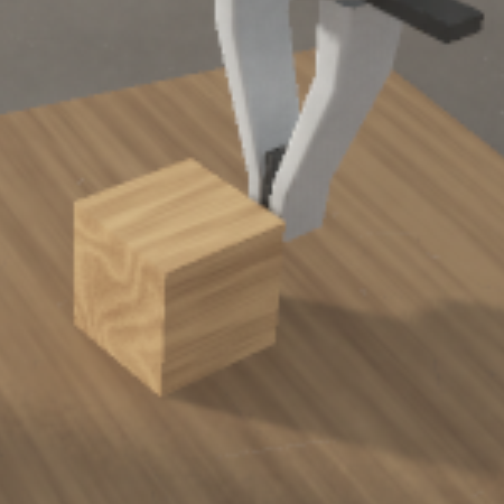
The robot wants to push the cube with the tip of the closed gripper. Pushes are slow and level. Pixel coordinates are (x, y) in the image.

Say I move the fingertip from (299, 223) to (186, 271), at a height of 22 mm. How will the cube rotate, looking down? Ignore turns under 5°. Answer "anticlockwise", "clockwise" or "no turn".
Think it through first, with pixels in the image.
In the image, it goes mostly left.
The center of mass is at (176, 274).
The push's line passes through the center of mass.
Pushing left, through the center of mass, slides it with almost no turn.
Answer: no turn
